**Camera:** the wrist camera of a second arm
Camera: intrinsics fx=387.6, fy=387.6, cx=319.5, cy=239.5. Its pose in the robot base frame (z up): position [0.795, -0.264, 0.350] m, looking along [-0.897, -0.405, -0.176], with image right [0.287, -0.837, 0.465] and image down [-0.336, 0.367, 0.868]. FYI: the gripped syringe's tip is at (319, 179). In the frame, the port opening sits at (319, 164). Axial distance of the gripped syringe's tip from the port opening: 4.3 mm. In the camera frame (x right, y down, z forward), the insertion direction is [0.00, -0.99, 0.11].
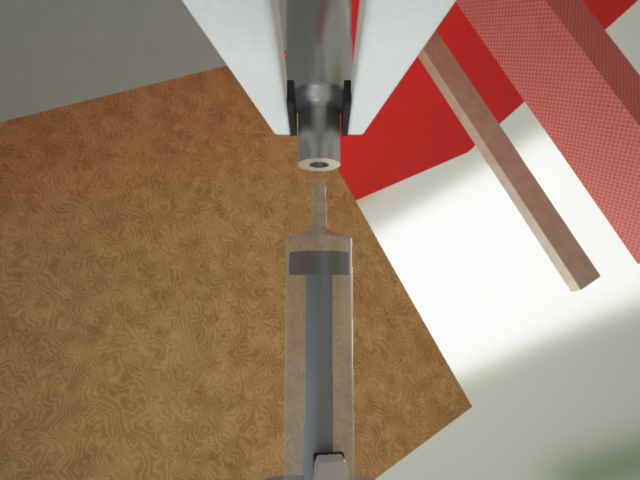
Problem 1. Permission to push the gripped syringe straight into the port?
Yes. It's lined up and straight, so guide it straight in.
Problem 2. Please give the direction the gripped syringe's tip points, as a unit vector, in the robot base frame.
[0.23, -0.41, -0.88]
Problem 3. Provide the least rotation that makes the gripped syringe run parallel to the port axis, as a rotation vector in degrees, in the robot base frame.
[0, 0, 0]
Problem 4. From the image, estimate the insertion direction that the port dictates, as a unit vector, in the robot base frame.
[0.23, -0.41, -0.88]
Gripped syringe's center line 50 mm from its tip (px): (319, 360)
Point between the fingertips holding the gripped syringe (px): (323, 436)
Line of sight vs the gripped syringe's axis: 75°
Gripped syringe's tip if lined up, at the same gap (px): (319, 179)
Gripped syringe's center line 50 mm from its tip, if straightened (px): (319, 360)
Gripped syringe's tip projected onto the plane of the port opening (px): (319, 164)
